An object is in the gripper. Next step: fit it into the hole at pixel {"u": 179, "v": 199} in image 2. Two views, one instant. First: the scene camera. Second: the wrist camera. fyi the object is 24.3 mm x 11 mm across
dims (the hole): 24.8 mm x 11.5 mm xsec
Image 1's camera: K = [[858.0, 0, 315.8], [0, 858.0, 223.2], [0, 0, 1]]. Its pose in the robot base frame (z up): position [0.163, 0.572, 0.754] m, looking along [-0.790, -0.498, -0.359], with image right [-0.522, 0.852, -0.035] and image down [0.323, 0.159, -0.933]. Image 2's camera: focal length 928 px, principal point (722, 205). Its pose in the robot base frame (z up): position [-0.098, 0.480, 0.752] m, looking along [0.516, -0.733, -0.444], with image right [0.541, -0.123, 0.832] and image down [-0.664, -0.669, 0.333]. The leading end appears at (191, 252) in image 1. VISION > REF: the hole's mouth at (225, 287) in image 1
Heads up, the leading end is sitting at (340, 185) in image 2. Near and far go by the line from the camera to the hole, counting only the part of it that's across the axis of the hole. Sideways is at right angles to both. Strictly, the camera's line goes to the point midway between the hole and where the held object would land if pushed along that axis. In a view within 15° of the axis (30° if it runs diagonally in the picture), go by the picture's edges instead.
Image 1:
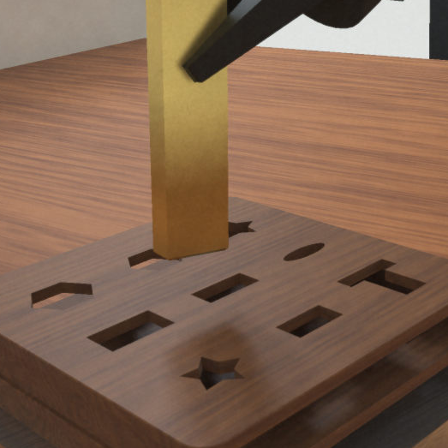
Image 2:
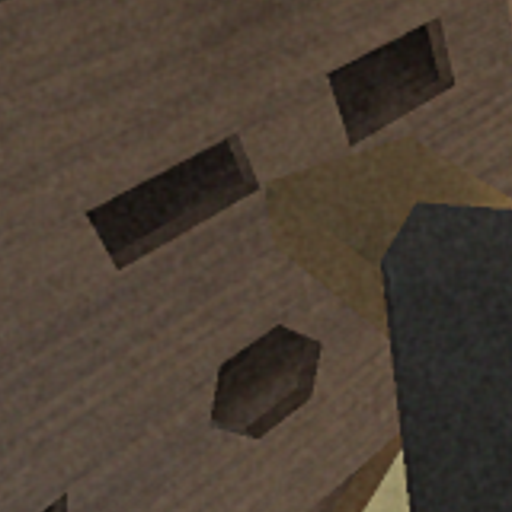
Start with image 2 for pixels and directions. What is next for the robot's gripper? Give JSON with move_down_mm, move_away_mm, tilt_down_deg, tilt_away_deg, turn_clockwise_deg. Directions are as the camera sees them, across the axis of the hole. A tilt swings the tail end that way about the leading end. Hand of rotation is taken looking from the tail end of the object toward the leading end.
{"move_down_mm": 13.5, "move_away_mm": -7.4, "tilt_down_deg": -6, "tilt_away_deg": 2, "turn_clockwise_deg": -10}
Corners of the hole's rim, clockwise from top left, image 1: (190, 294), (239, 272), (259, 280), (210, 303)
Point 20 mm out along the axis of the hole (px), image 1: (221, 238)
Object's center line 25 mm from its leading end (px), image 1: (190, 184)
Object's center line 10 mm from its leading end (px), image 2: (376, 211)
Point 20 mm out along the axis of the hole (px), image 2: (257, 243)
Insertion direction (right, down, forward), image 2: [-0.83, -0.33, 0.44]
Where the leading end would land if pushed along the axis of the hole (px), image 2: (263, 147)
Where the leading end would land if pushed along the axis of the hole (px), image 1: (196, 302)
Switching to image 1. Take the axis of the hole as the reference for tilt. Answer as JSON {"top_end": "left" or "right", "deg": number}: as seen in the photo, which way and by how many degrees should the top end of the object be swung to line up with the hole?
{"top_end": "left", "deg": 4}
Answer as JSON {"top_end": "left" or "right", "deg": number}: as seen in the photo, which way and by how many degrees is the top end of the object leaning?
{"top_end": "right", "deg": 4}
